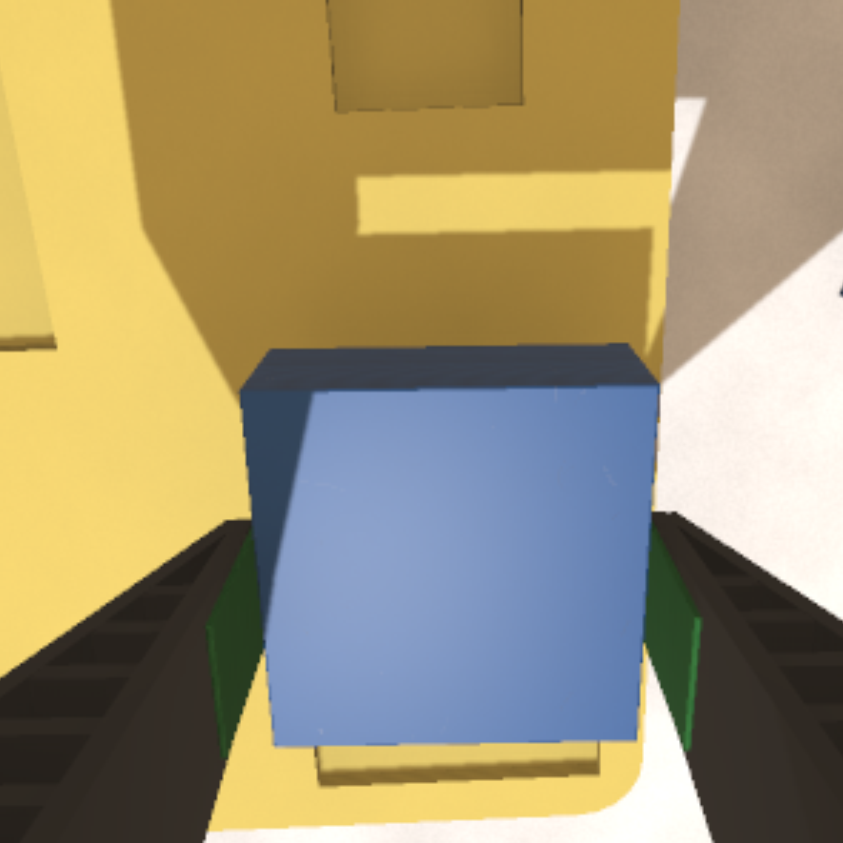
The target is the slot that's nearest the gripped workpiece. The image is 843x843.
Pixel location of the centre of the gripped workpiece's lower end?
[451, 512]
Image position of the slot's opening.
[453, 660]
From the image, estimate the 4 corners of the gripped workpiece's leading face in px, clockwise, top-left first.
[270, 348], [627, 342], [611, 657], [296, 662]
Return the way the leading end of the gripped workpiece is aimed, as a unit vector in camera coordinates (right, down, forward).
[-0.01, -0.39, 0.92]
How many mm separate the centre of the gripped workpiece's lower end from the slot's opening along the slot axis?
11 mm
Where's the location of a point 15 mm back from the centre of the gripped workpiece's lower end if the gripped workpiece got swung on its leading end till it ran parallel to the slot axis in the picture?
[453, 553]
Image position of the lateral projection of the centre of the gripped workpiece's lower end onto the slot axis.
[455, 695]
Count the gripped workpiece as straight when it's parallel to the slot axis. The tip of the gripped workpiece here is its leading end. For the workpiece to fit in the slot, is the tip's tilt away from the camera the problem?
Yes
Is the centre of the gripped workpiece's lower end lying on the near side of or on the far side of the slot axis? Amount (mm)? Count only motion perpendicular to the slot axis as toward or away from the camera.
Near side, 34 mm
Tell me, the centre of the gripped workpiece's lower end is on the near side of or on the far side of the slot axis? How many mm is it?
Near side, 34 mm
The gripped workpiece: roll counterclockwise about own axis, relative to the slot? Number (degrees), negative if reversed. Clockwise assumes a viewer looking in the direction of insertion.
-1
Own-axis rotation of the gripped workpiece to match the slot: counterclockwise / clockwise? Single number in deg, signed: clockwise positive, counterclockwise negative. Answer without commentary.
-1
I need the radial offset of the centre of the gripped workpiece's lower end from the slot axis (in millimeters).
34 mm
